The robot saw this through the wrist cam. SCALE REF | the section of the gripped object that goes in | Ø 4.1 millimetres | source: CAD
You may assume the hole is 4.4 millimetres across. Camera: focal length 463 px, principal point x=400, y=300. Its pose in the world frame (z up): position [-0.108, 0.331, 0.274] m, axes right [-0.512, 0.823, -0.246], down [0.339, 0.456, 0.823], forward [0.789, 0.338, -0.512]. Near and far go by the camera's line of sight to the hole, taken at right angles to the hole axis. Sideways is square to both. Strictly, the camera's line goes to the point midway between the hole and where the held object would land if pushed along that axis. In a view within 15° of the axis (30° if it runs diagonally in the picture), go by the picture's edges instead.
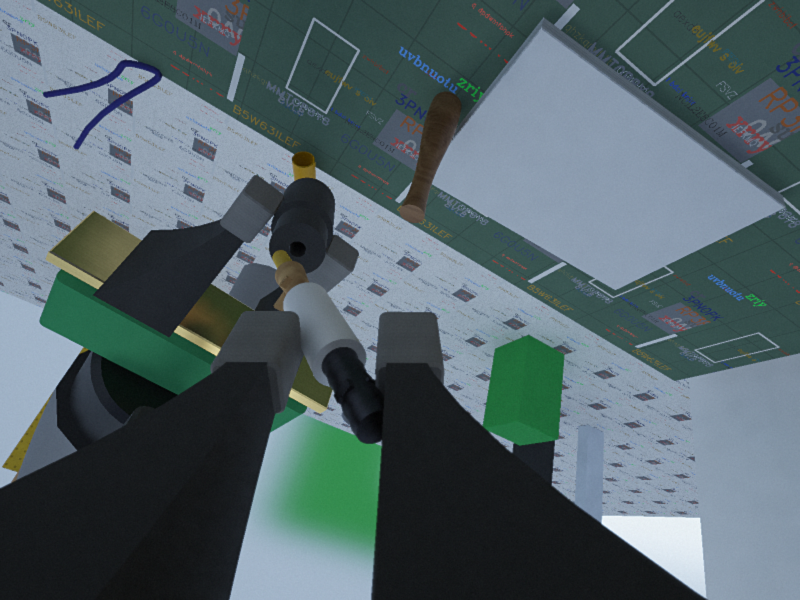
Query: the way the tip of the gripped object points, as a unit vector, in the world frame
[0.70, -0.27, -0.67]
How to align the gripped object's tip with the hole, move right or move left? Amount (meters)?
Right, 0.0036 m
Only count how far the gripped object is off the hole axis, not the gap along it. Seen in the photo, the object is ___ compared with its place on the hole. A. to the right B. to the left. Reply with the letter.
B
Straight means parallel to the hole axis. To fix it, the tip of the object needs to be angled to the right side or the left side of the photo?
It needs to be angled to the right side.
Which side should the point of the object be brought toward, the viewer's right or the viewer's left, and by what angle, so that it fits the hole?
The viewer's right, 17°
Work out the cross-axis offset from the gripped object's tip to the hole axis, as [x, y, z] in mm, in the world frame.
[-2.9, 2.8, -2.1]
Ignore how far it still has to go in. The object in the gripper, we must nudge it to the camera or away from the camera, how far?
To the camera, 2.8 mm.
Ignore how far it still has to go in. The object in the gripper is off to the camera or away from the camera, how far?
Away from the camera, 2.8 mm.
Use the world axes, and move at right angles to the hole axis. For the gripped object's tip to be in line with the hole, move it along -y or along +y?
+y
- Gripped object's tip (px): x=280, y=257
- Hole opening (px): x=297, y=249
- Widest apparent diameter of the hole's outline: 17 px
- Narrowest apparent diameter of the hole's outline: 15 px
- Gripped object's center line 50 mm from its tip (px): x=339, y=362
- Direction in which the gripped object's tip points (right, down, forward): [-0.41, -0.43, 0.80]
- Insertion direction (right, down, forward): [-0.10, -0.47, 0.88]
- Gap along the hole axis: 0.0018 m
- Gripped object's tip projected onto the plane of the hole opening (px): x=281, y=254
